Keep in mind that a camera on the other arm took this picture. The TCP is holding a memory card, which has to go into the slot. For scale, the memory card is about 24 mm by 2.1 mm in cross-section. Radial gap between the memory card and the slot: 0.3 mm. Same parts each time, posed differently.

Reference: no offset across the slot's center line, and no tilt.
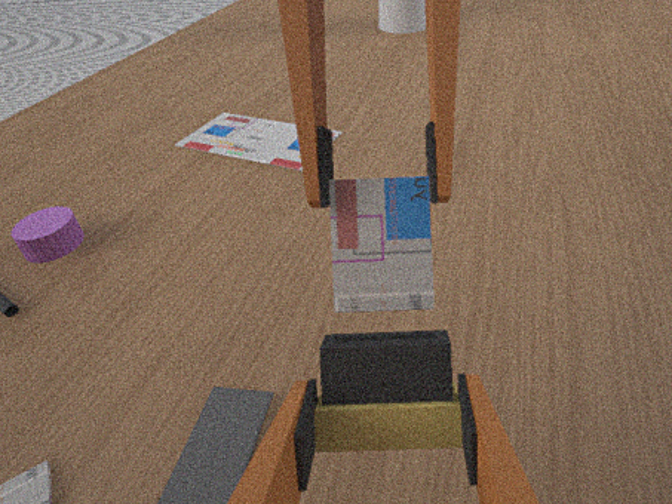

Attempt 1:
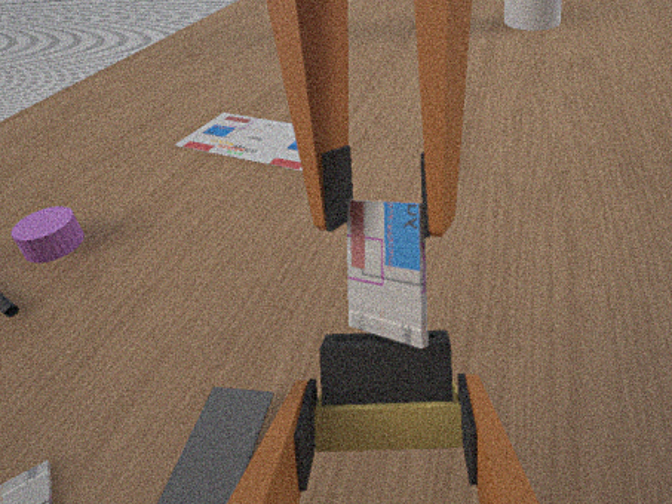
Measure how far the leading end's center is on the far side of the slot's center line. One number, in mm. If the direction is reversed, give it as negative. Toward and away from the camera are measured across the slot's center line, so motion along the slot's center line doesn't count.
-2.0

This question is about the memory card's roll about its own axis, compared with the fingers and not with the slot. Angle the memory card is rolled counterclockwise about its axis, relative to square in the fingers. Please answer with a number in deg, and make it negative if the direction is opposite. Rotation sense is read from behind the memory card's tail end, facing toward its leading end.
-24

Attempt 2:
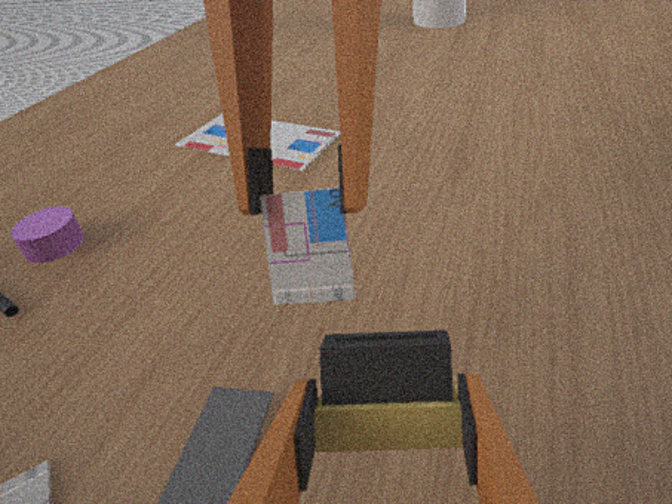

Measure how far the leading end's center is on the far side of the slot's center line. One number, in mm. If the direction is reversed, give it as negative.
24.3

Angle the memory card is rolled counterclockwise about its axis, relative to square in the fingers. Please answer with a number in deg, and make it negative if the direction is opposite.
0
